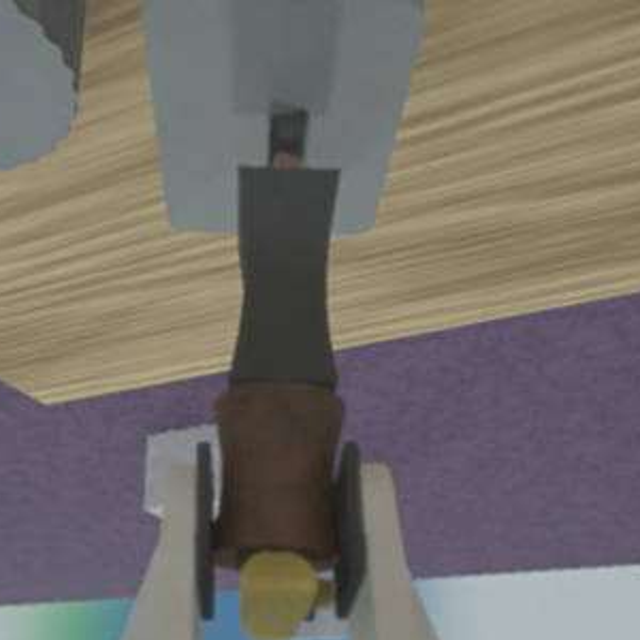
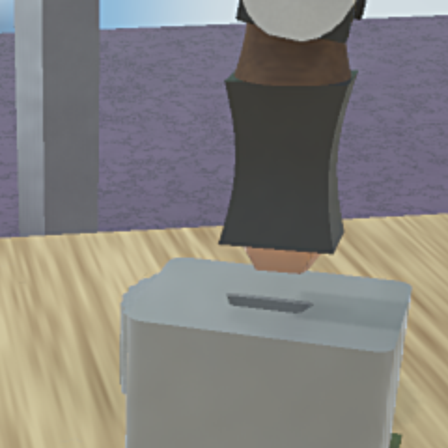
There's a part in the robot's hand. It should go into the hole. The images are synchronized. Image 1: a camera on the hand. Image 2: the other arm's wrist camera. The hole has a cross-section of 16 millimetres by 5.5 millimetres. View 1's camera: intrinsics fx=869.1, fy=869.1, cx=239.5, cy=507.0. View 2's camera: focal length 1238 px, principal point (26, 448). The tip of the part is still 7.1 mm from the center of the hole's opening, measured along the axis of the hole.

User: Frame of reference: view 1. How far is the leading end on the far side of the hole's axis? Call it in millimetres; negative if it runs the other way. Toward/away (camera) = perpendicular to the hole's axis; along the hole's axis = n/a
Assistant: -2
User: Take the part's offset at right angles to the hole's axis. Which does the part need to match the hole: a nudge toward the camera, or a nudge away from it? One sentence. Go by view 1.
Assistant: It needs a nudge away from the camera.
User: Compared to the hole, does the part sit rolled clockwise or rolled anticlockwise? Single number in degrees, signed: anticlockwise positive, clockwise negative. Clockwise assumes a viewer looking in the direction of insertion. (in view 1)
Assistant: 0
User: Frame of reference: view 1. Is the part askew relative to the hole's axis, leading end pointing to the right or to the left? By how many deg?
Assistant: 1 degree right
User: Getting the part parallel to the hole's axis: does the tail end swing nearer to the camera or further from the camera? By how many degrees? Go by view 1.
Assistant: 1 degree nearer
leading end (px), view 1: (286, 175)
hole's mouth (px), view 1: (287, 142)
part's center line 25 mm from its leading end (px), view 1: (281, 335)
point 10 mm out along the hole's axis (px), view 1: (287, 201)
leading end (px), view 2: (279, 269)
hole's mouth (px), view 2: (267, 303)
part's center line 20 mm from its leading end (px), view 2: (286, 164)
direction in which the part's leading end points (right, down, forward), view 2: [0.03, 0.88, 0.47]
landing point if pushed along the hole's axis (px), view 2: (276, 304)
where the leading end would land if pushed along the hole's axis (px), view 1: (287, 134)
